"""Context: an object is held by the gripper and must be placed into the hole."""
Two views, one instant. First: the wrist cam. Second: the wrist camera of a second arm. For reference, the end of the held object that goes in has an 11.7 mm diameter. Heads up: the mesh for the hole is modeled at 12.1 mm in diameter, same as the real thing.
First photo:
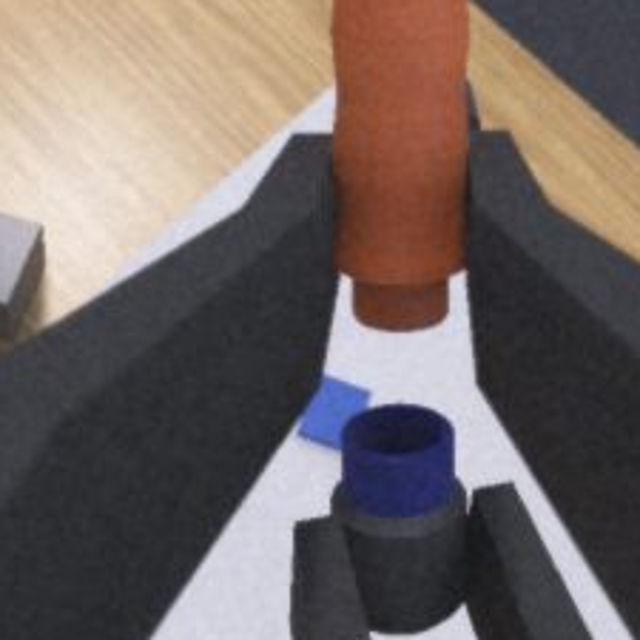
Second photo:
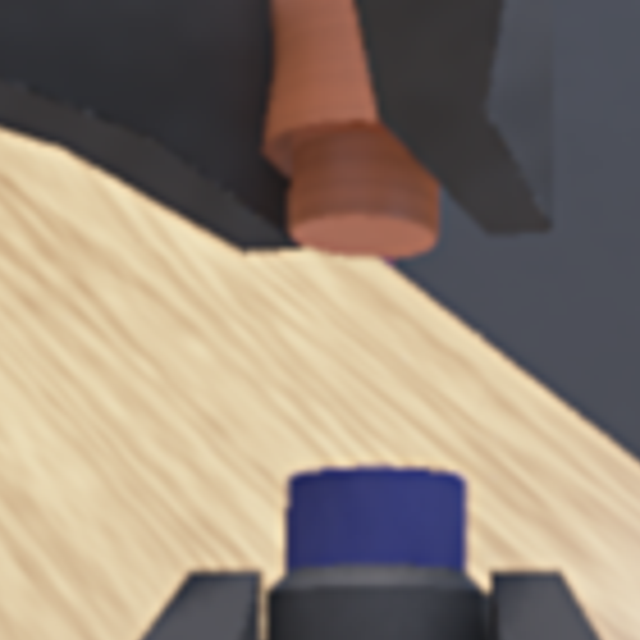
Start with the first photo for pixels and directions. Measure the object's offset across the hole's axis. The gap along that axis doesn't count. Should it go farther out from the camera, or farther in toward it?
Farther out from the camera, 5.7 mm.
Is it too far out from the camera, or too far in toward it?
Too far in toward the camera, 5.7 mm.
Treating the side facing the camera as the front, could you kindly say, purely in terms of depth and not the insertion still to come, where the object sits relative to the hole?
In front of it
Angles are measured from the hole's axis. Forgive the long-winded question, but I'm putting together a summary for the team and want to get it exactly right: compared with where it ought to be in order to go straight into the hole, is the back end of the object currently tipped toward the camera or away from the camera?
Away
